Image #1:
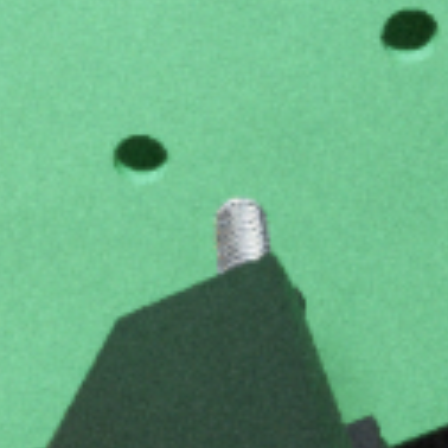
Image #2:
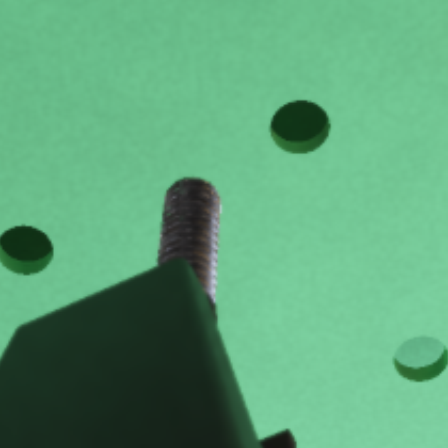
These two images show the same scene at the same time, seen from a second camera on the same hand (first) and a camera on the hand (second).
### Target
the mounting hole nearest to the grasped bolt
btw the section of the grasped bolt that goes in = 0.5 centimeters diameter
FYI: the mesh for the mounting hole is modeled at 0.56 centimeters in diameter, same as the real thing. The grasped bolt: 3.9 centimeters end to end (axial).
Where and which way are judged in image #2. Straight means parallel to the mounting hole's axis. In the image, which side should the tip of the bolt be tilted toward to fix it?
Left

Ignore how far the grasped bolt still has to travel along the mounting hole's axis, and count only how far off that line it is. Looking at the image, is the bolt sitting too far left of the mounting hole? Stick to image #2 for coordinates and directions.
Yes
